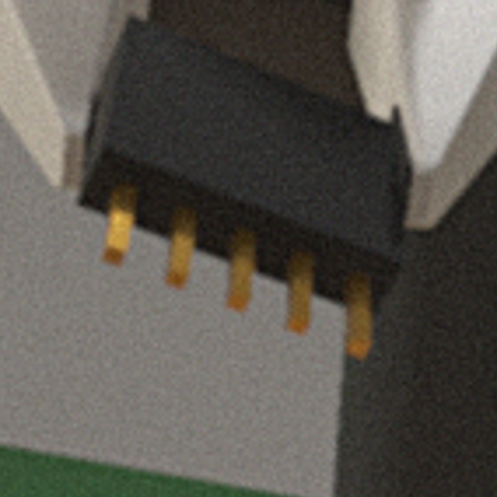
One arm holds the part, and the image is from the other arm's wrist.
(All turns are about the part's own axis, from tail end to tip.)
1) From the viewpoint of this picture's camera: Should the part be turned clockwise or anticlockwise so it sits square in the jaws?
anticlockwise

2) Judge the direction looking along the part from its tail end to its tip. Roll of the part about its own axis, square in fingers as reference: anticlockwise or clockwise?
anticlockwise
